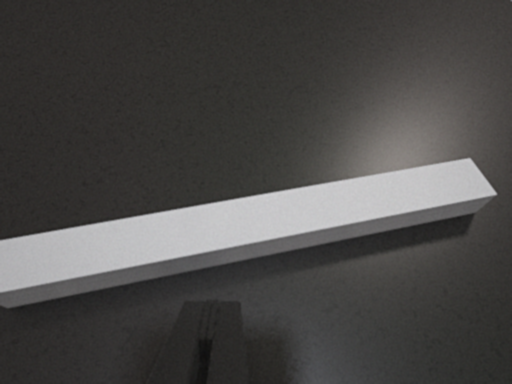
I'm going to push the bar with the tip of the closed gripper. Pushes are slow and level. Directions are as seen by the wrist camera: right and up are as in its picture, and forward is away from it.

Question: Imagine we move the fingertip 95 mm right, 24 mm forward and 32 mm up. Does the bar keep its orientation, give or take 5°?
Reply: Yes.

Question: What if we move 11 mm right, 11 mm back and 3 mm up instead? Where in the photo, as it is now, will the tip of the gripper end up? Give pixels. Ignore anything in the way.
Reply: (246, 314)
